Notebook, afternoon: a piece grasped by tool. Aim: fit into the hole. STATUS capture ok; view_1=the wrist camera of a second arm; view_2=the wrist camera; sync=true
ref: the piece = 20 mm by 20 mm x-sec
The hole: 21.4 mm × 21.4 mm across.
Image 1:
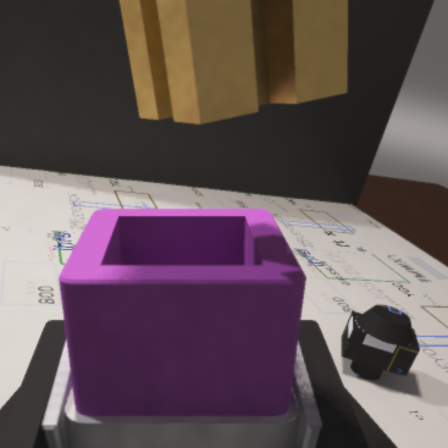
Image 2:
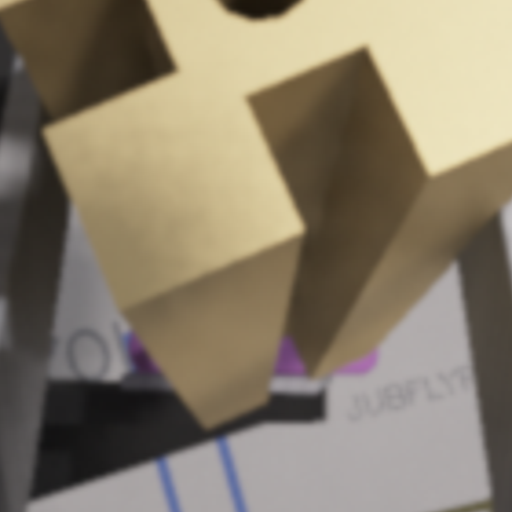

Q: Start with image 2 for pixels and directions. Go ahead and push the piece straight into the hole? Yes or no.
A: No. Tilt the piece's back end 8 deg toward the bottom of the picture, pivoting on its tip. Turn it 24 deg clockwise, as seen from its back end. Move the piece 7.0 mm toward the top of the picture. Then slide it straight in.

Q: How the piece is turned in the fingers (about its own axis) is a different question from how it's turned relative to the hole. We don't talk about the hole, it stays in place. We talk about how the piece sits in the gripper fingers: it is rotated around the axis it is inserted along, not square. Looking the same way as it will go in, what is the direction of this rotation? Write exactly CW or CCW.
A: CCW

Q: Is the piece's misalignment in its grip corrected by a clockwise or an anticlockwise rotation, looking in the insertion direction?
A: Clockwise
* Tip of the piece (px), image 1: (234, 106)
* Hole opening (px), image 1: (182, 237)
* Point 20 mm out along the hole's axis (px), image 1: (182, 91)
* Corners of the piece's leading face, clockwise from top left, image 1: (139, 117), (259, 93), (347, 92), (200, 124)
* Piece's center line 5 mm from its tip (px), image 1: (231, 64)
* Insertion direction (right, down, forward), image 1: [0.00, 0.88, 0.47]
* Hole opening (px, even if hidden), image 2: (253, 248)
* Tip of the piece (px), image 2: (252, 309)
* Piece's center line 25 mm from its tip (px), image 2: (253, 279)
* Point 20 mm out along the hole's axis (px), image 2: (251, 247)
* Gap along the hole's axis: 18.2 mm
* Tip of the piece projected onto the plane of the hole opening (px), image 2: (254, 304)
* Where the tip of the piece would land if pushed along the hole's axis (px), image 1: (228, 237)
